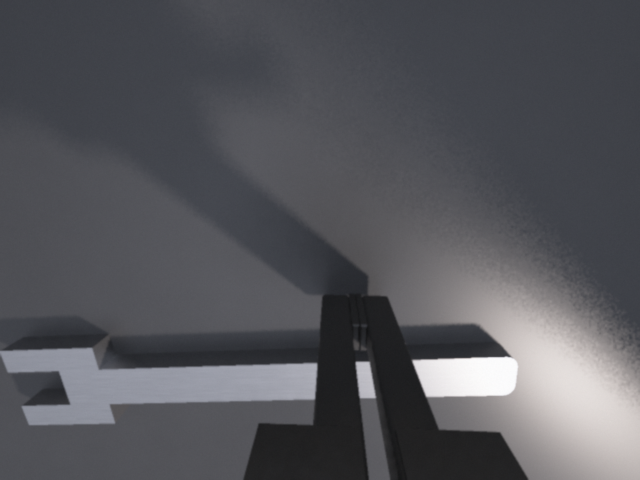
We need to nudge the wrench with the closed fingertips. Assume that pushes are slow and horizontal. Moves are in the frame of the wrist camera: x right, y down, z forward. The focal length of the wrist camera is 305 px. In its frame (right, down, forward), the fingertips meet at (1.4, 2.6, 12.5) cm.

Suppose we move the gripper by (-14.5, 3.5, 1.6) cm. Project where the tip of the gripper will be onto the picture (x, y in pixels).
(35, 372)

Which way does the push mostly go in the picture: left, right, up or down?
left

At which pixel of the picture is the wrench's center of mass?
(234, 375)

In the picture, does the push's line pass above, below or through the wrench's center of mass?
Above it

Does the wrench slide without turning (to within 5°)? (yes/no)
no

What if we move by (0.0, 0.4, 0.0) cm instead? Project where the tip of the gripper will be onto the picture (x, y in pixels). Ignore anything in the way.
(354, 313)

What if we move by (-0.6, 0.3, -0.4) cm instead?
(341, 314)

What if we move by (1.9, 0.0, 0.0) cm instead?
(400, 304)

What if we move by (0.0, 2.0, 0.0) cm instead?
(354, 351)
